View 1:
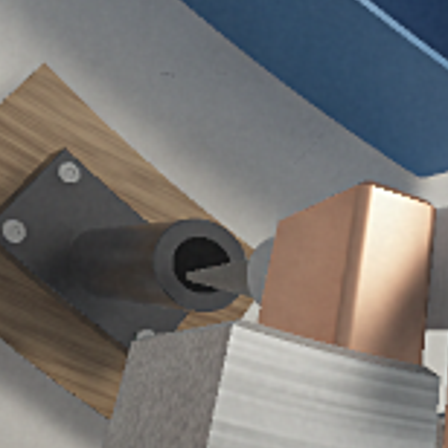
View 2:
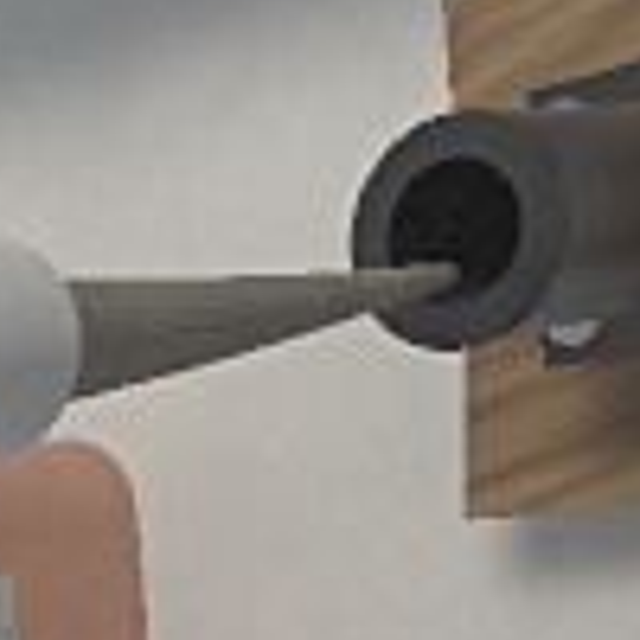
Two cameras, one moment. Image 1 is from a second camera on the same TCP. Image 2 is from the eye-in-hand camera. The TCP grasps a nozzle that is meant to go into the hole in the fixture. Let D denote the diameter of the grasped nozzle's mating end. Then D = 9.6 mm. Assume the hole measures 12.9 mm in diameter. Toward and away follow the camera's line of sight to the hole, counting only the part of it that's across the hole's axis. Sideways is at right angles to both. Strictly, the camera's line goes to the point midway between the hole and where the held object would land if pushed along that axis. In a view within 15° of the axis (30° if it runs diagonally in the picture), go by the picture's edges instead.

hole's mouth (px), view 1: (202, 265)
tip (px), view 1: (190, 276)
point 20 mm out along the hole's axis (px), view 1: (242, 264)
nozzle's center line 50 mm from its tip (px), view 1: (289, 278)
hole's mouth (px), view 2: (453, 231)
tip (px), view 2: (447, 274)
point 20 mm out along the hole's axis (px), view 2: (319, 243)
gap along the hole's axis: 0.2 mm
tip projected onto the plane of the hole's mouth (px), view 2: (448, 274)
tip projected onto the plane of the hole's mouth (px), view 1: (190, 276)
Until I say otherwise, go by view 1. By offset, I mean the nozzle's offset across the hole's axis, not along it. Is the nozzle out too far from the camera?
No
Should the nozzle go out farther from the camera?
Yes
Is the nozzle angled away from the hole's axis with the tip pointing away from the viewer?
yes
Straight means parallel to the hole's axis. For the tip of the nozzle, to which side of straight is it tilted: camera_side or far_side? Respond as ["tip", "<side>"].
["tip", "far_side"]
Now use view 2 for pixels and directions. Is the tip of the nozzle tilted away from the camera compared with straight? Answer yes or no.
no
